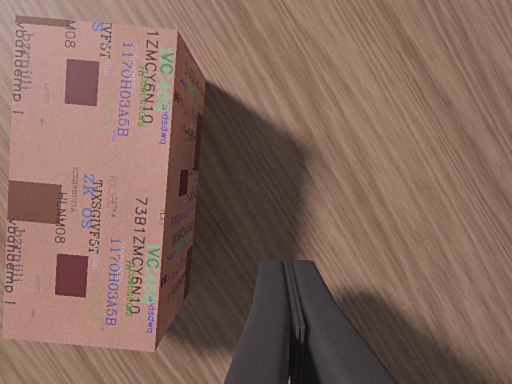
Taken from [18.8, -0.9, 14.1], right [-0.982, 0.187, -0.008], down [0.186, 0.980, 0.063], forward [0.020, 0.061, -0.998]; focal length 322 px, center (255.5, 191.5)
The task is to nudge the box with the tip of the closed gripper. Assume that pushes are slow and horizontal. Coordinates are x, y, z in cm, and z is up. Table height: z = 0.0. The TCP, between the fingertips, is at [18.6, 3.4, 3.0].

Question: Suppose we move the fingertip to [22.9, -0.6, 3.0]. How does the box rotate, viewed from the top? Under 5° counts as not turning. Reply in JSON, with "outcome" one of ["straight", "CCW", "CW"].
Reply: {"outcome": "straight"}

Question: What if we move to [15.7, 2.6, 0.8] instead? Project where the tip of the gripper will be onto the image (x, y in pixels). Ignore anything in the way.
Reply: [347, 241]

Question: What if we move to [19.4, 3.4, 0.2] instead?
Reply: [264, 270]

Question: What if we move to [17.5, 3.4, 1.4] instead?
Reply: [311, 271]
